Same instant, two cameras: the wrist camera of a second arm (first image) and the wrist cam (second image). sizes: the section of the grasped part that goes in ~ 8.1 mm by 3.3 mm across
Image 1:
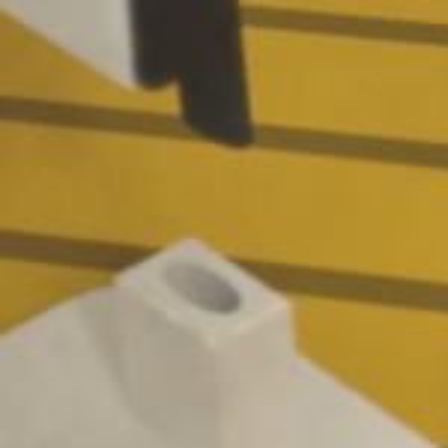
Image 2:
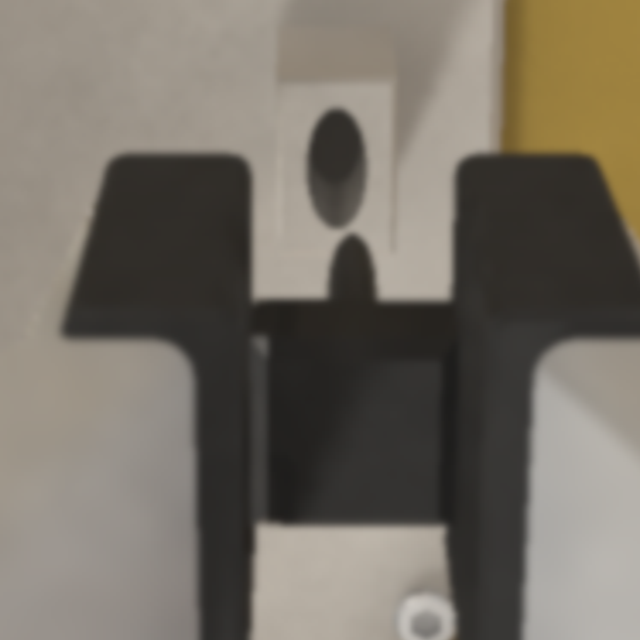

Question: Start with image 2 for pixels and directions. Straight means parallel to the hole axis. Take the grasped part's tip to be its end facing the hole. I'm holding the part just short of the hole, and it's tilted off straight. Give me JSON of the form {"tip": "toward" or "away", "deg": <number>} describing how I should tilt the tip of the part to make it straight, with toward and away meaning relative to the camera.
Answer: {"tip": "toward", "deg": 2}

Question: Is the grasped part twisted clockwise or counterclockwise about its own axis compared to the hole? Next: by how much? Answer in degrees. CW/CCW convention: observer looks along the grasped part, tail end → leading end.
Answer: 0 degrees

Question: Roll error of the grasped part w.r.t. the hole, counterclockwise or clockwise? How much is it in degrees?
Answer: 0 degrees

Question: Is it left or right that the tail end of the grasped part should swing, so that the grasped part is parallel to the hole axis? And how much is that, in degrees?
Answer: right, 1 degree

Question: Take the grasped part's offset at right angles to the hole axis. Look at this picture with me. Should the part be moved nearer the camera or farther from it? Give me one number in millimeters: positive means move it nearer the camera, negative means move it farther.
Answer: +3.1 mm

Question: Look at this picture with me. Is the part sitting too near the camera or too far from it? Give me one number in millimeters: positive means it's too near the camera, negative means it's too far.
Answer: -3.1 mm
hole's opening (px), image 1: (201, 287)
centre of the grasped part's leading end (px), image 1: (217, 131)
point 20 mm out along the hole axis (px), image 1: (182, 83)
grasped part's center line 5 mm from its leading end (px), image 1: (211, 76)
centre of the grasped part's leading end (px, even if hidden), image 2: (352, 289)
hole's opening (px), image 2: (336, 169)
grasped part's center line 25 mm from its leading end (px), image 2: (353, 439)
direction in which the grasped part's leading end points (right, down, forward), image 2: [0.02, -0.35, 0.94]
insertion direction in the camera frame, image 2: [0.00, -0.37, 0.93]
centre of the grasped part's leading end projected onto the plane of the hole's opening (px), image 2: (347, 209)
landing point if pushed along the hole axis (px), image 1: (231, 298)

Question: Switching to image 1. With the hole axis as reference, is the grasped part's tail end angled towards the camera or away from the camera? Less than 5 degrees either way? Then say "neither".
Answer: neither

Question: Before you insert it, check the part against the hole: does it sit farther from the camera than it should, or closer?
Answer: Closer
